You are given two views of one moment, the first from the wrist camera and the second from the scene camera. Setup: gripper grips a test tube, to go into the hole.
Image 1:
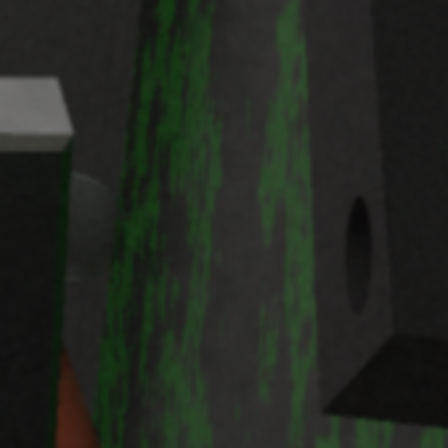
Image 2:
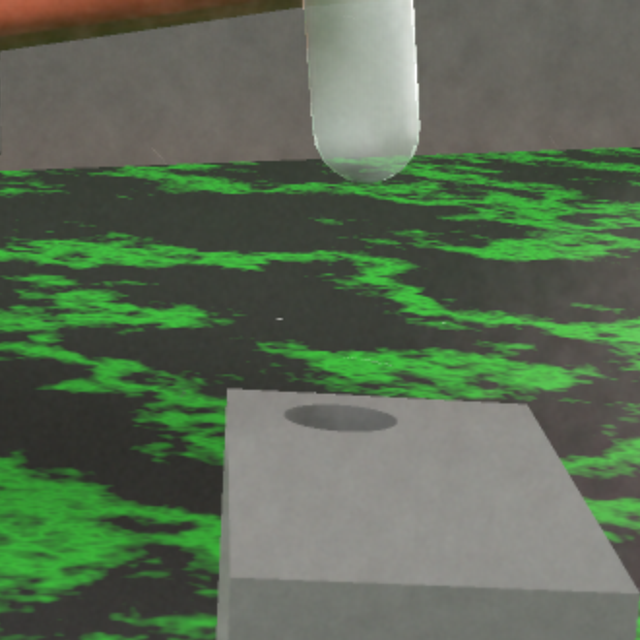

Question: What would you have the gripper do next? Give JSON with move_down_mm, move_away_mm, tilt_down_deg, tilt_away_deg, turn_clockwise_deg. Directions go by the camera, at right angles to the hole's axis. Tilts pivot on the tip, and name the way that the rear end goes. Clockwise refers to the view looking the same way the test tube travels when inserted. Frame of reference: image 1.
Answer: {"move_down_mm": -1.2, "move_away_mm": -1.2, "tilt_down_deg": 8, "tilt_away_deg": 5, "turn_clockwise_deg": 0}
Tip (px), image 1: [122, 239]
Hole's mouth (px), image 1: [358, 254]
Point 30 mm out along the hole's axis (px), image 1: [78, 223]
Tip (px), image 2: [369, 180]
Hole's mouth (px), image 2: [340, 417]
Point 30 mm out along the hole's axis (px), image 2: [358, 131]
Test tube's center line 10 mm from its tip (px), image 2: [363, 83]
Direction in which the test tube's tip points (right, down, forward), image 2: [0.04, 0.91, 0.40]
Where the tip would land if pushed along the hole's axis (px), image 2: [354, 416]
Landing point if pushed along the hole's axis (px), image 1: [355, 266]
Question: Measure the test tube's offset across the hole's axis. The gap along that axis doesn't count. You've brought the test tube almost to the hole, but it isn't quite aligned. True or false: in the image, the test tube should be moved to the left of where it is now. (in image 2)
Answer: True
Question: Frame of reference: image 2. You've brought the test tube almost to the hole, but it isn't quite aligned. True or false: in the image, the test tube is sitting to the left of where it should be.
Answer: False
